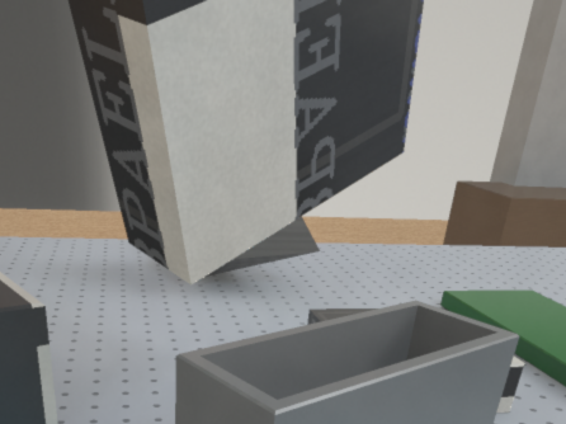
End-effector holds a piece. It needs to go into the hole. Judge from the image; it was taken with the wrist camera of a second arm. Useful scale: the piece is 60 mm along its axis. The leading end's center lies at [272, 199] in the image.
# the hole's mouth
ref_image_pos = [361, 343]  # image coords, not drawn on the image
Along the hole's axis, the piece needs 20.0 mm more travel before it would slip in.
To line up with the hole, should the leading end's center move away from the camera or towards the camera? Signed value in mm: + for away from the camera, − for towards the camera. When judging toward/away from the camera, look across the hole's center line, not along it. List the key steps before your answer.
Leading end at [272, 199], hole at [361, 343]
Gap along the axis ≈ 20.0 mm
Pushed straight in, it lands at [264, 301]
Its miss has a component of 32.3 px away from the camera
Scale that way ≈ 1.65 px/mm
Offset = 32.3 / 1.65 = 19.6 mm
So: -19.6
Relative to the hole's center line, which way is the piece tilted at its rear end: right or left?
left
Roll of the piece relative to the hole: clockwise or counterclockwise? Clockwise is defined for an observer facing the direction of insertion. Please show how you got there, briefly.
Across its leading end, its midline runs from [162, 264] to [366, 143]
Matched to the hole, that would run from [156, 260] to [373, 146]
So it's rolled about 4° counterclockwise
So: counterclockwise
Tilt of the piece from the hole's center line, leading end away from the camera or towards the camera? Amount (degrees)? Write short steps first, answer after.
If it were straight, the piece would be seen about 82° from end-on
It's seen about 59° from end-on
Its rear end leans 82 - 59 = 23° towards the camera, so its leading end points away from the camera
So: away, 23 degrees
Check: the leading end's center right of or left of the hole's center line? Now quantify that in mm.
left, 19.5 mm
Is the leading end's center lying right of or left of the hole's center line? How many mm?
left, 19.5 mm
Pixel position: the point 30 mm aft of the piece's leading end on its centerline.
[265, 19]
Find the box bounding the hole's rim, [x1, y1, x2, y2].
[199, 305, 498, 399]
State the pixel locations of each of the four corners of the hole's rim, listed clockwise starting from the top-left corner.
[199, 355], [417, 305], [498, 332], [277, 399]
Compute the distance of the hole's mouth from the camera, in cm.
11.7 cm
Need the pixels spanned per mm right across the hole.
5.6
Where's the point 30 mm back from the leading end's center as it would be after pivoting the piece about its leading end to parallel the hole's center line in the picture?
[287, 8]
